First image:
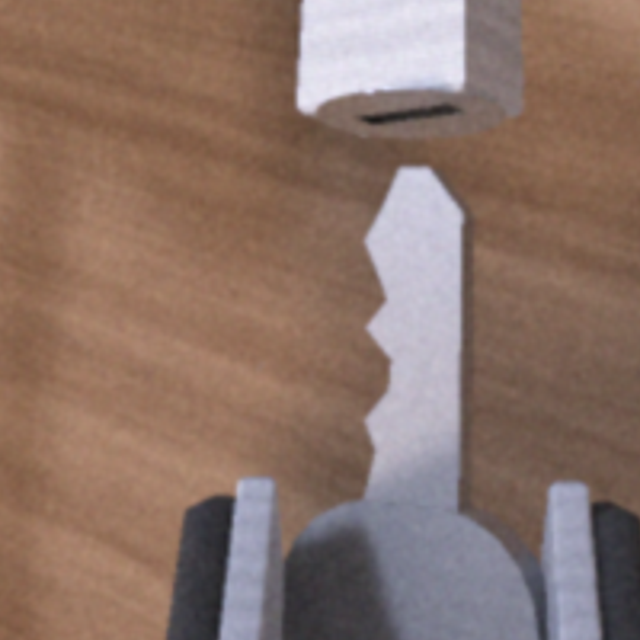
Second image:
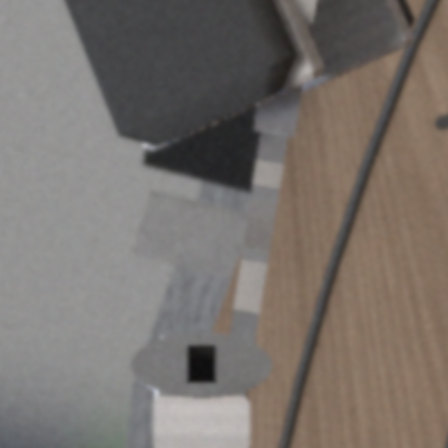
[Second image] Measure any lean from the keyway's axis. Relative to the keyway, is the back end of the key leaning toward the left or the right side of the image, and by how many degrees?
Toward the right side, 8 degrees
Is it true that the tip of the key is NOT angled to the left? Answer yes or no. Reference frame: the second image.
no
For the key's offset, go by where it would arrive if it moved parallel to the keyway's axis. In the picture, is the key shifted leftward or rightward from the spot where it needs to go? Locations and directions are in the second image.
It's shifted rightward.
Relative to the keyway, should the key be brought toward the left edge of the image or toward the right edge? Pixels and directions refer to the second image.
It should be brought toward the left edge.
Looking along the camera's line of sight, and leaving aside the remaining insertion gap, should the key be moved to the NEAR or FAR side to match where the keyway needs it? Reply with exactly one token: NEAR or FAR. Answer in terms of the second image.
FAR
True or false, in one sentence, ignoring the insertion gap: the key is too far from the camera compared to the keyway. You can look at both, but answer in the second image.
False, it is not too far from the camera.
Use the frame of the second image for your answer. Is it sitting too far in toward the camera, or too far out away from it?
Too far in toward the camera
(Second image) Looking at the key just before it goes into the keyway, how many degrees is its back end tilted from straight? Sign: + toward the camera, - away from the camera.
+5°
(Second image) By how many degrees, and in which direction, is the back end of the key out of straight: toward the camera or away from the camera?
5°, toward the camera
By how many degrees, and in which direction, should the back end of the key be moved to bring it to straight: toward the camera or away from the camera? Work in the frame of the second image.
5°, away from the camera
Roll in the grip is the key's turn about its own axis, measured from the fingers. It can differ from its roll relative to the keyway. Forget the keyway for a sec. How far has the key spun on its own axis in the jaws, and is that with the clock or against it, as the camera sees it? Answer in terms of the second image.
24 degrees against the clock
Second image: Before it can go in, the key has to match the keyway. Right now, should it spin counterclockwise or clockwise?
counterclockwise
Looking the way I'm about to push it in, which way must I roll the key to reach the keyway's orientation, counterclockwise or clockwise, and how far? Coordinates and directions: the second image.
Counterclockwise, 7°.
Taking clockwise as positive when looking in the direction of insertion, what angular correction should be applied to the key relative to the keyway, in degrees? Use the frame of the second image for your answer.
-7°
